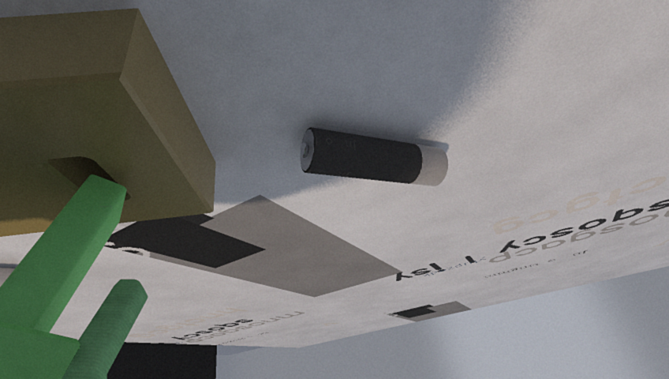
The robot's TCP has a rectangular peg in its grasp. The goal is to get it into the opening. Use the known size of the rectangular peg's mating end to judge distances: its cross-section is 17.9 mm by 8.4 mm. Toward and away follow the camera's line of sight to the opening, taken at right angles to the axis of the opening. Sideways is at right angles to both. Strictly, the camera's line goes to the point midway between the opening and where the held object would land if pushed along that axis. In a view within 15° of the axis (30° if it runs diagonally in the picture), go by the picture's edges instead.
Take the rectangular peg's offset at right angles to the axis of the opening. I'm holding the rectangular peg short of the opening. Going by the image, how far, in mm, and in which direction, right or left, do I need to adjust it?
3.9 mm, left

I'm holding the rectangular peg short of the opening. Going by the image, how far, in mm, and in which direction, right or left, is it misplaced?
3.9 mm, right

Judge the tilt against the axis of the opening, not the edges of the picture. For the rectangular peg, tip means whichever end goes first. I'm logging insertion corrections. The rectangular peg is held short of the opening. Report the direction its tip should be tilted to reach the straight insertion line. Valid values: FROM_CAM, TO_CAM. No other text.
TO_CAM

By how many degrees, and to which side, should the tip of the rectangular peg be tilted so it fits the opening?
17° to the left

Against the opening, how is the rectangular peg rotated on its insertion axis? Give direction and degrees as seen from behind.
Clockwise 31°

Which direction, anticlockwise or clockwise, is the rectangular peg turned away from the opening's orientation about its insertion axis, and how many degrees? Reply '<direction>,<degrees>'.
clockwise,31

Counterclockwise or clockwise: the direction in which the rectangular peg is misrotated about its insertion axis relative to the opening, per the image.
clockwise

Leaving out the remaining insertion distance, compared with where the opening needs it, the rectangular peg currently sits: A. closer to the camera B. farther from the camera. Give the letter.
B

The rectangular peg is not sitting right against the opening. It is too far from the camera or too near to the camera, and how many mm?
Too far from the camera, by 2.2 mm.

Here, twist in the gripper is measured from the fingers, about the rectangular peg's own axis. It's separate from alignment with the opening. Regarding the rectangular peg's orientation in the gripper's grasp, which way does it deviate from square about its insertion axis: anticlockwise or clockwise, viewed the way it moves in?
Clockwise

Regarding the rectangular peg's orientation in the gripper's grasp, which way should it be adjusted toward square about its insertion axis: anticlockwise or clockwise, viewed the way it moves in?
Anticlockwise
